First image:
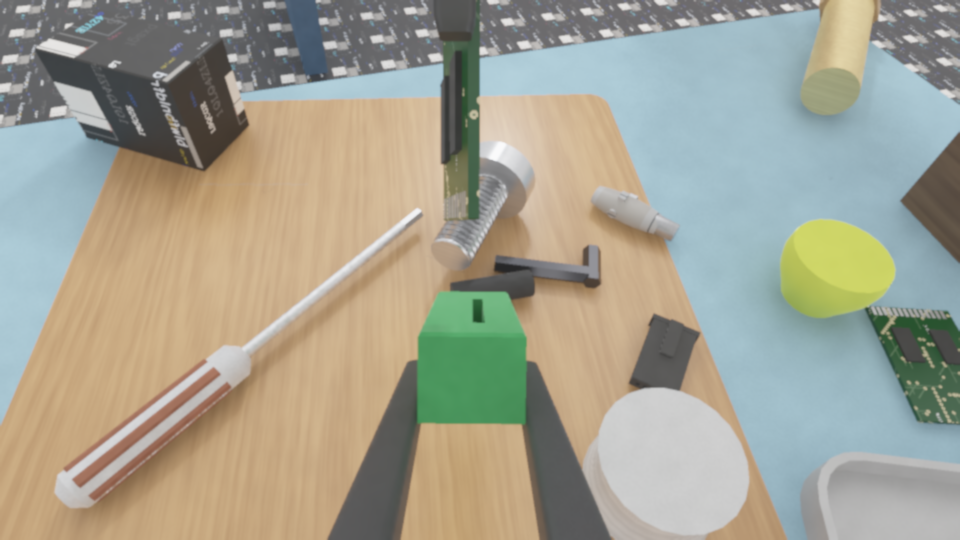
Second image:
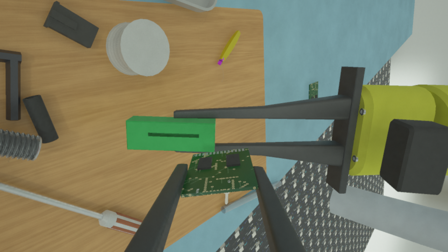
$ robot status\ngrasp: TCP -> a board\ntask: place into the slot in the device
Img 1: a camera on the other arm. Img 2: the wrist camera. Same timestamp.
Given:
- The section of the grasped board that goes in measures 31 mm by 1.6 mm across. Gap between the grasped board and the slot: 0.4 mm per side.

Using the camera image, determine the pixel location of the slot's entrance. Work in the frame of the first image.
(478, 309)
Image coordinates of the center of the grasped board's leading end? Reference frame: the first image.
(458, 220)
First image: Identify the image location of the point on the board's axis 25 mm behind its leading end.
(458, 61)
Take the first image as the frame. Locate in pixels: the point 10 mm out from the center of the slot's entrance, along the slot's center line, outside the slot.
(478, 263)
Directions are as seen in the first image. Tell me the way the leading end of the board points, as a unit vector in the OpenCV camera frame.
[0.00, 1.00, 0.08]
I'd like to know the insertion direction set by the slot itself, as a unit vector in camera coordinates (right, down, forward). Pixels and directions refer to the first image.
[-0.01, 1.00, 0.09]
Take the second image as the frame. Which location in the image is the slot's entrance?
(173, 135)
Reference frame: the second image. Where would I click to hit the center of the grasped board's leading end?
(220, 152)
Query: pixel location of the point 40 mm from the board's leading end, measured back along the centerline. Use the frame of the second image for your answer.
(219, 185)
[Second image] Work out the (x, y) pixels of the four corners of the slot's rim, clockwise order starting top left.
(147, 132), (199, 134), (199, 137), (148, 136)
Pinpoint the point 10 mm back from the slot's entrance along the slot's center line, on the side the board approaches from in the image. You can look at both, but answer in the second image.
(170, 139)
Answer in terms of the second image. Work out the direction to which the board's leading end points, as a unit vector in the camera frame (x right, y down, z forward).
[0.00, -0.25, 0.97]
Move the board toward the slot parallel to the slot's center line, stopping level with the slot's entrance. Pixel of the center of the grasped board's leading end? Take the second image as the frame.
(220, 142)
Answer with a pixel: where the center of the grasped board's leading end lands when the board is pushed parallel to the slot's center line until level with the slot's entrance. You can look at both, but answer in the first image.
(457, 337)
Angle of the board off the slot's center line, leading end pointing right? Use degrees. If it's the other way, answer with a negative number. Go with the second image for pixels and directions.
0.6
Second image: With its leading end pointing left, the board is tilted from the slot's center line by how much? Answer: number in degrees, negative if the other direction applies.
-0.6
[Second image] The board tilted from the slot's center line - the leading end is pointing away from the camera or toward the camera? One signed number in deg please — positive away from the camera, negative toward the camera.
-0.8
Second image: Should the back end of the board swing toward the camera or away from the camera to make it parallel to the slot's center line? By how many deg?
toward, 0.8°
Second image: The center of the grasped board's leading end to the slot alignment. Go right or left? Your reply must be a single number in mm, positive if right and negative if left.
-29
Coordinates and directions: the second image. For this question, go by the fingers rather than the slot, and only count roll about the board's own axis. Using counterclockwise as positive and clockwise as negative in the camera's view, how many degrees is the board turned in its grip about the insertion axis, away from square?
+9.1°
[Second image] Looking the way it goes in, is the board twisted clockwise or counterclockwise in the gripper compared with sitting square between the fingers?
It's twisted counterclockwise in the gripper.
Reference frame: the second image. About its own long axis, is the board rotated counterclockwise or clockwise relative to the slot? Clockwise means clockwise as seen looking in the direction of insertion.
counterclockwise
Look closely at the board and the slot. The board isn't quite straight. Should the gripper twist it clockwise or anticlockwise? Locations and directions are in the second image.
clockwise
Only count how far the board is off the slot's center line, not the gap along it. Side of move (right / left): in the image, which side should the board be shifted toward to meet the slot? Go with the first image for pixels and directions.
Right
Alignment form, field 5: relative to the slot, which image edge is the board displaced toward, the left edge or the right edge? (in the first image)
Left edge
